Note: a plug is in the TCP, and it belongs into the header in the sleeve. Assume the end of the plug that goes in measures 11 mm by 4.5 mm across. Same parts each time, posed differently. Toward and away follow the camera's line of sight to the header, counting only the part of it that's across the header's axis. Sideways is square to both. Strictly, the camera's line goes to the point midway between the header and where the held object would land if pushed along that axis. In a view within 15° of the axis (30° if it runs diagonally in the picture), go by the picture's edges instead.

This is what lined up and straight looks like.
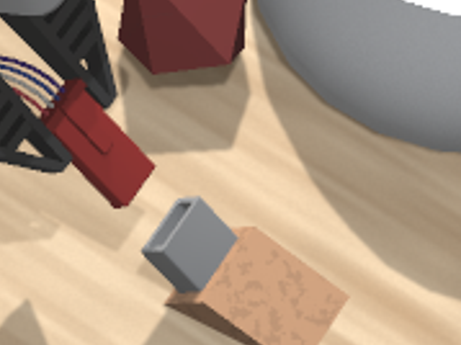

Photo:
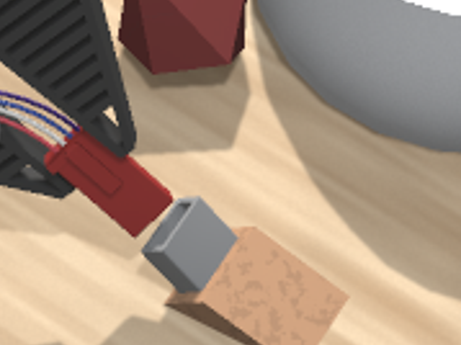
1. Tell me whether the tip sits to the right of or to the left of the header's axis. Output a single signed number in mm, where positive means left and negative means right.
1.3
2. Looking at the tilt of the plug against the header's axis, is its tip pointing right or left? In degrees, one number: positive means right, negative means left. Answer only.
5
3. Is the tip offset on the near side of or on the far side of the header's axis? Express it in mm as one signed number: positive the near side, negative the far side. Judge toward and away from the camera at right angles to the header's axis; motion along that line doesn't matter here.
-2.9
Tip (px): (153, 215)
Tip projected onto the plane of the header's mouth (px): (161, 224)

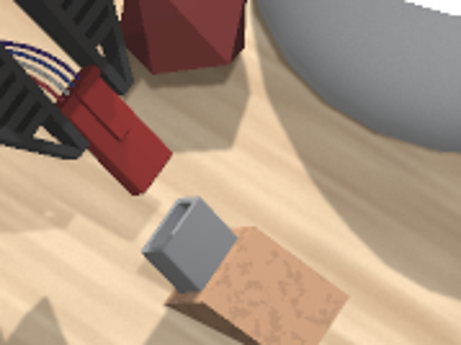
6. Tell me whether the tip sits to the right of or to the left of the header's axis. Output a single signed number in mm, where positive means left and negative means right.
-4.2
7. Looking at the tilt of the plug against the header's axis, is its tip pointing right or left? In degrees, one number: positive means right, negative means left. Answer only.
1
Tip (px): (153, 175)
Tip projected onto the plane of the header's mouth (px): (187, 211)

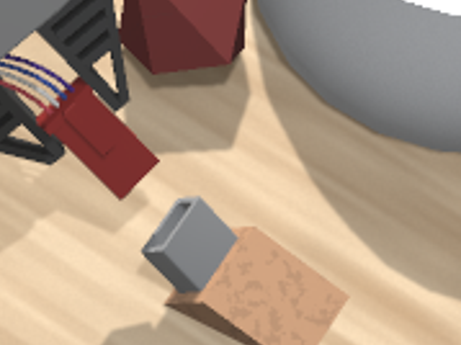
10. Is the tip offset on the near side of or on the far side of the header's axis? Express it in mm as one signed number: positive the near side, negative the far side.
-5.3
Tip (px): (136, 177)
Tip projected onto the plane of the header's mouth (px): (168, 211)

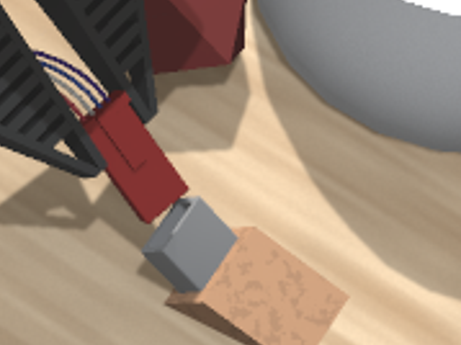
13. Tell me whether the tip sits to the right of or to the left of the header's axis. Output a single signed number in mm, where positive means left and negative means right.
-1.8
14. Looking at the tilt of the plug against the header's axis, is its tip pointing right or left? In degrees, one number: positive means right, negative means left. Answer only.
-7
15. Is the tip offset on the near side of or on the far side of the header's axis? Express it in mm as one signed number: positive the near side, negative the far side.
-3.4
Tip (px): (165, 205)
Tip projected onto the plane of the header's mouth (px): (172, 212)

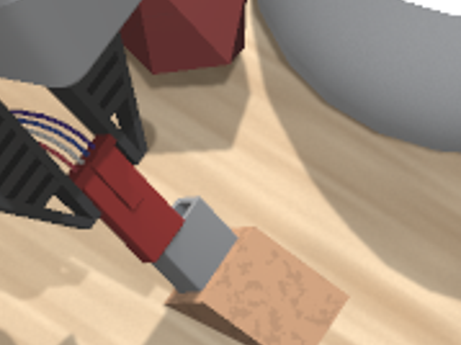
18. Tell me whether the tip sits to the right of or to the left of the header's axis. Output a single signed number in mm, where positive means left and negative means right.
3.3
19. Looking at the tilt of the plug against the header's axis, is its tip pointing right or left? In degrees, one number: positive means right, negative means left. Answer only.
0
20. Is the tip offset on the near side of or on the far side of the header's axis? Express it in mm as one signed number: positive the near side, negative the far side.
6.2
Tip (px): (164, 242)
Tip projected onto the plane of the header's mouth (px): (167, 245)

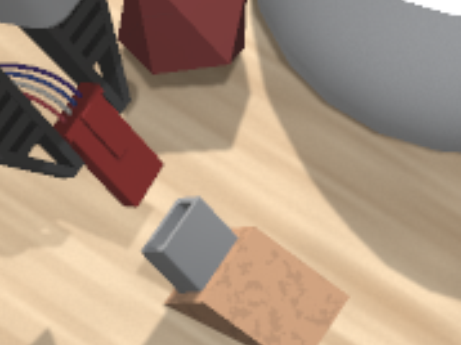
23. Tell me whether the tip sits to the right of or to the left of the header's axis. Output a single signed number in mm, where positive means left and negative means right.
-1.5
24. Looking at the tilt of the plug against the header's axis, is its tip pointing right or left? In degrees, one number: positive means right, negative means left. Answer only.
0
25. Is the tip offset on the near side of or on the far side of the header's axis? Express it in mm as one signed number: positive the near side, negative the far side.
-0.7
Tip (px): (144, 185)
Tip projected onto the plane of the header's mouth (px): (174, 218)
